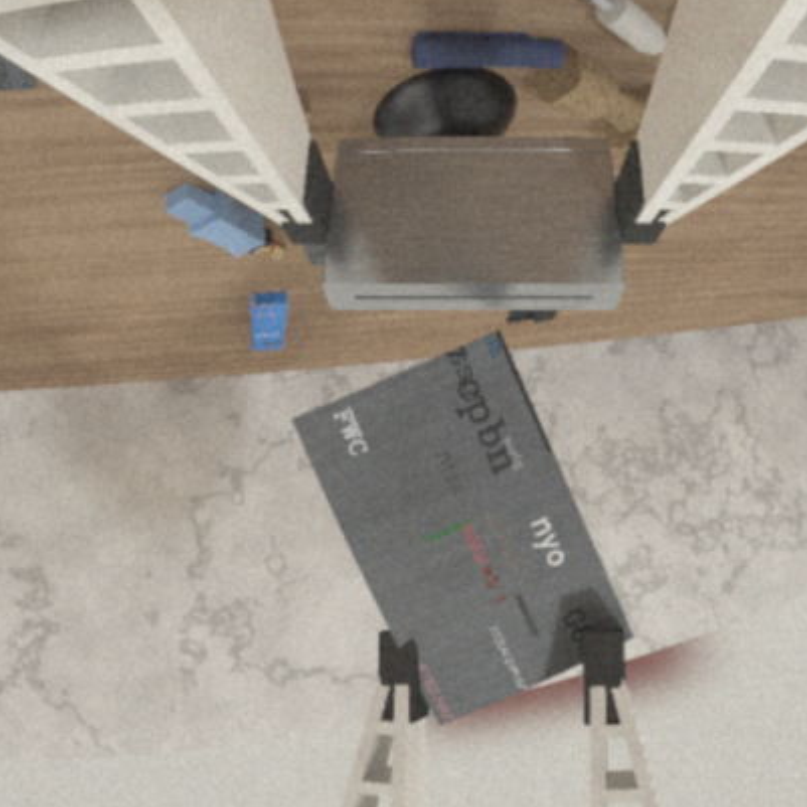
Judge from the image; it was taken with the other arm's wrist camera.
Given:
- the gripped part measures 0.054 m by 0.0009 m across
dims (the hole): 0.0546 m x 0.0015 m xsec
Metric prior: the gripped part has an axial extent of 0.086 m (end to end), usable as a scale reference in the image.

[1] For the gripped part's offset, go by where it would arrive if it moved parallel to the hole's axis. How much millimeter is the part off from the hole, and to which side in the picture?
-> 17.7 mm to the left
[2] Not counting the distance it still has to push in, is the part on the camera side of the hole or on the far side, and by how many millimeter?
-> On the far side, 14.1 mm.
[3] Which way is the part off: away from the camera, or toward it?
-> away
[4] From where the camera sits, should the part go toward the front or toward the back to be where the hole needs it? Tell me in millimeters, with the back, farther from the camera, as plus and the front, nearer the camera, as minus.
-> -14.1 mm
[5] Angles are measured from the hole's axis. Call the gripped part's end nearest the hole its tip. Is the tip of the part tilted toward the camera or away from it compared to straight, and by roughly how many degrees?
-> Toward the camera, 19°
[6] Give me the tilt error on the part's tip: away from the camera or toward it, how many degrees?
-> Toward the camera, 19°
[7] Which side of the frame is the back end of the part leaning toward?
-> Right
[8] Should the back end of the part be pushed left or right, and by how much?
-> Left, 25°
